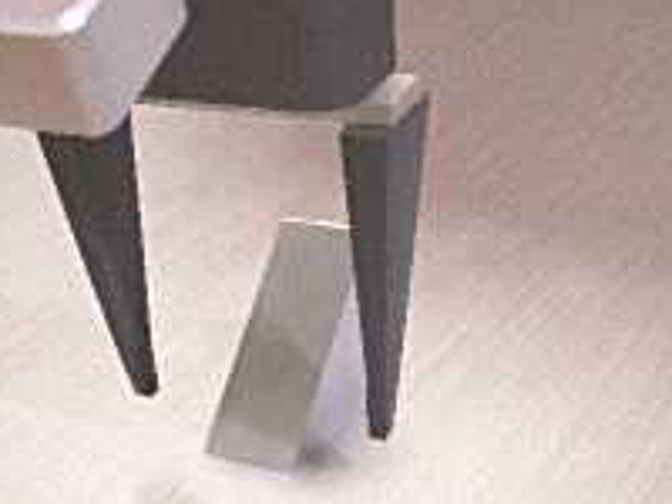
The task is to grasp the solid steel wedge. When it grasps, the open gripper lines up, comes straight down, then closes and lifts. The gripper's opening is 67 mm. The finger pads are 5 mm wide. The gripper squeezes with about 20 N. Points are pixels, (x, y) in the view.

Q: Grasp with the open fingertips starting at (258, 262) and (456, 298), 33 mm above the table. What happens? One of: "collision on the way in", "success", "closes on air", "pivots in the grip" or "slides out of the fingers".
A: success
